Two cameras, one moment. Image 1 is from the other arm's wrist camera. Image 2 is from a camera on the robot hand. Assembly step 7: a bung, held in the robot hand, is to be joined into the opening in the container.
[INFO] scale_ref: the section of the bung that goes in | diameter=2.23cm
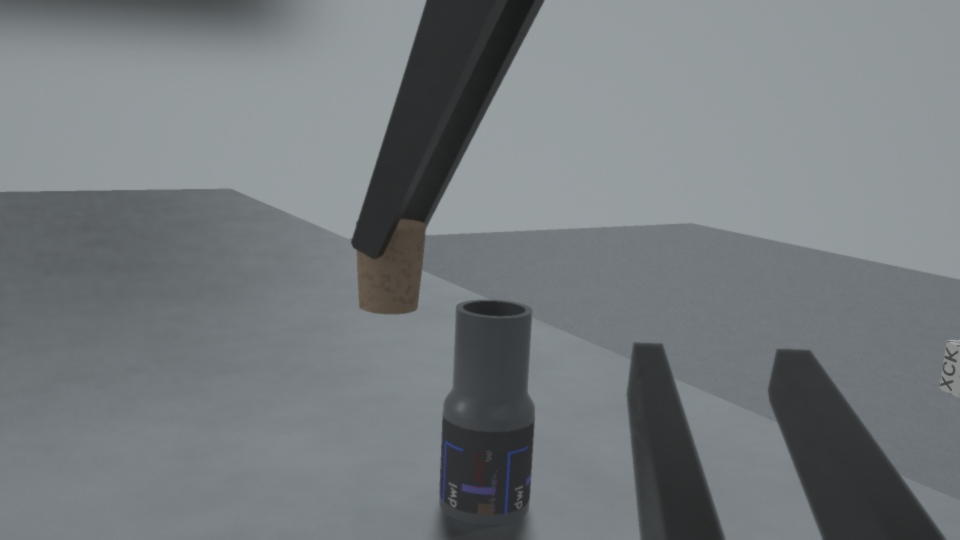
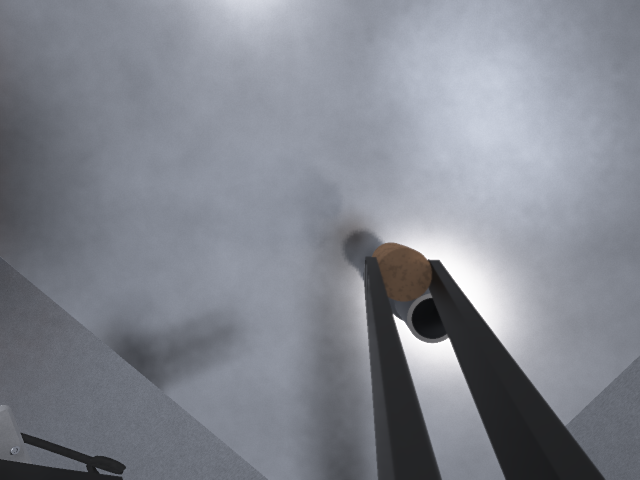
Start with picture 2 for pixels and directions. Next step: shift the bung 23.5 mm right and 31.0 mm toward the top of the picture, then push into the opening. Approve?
Not yet. That move goes the wrong way. Shift the bung 23.5 mm right and 31.0 mm toward the bottom of the picture. Then push it straight in.
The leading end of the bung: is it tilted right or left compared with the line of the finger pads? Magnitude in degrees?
Right, 1°
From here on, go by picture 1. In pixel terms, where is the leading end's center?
[388, 306]
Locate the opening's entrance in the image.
[494, 308]
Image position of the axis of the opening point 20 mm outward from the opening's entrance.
[497, 253]
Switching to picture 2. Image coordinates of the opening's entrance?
[433, 318]
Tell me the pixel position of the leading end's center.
[390, 261]
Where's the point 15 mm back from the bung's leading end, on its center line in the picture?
[397, 267]
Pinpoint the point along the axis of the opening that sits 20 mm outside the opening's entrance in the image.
[447, 333]
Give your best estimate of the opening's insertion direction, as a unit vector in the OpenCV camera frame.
[0.03, -0.09, 1.00]
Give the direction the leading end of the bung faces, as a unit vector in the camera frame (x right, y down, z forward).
[0.03, -0.10, 0.99]
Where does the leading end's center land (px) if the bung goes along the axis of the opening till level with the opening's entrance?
[389, 260]
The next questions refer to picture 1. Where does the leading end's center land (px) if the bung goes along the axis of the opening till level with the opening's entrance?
[388, 312]
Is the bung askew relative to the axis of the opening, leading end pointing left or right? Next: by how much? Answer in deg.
0°
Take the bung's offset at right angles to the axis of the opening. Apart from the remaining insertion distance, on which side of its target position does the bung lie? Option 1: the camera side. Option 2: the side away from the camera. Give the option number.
1
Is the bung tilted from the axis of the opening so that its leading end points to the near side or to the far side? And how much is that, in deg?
Far side, 1°
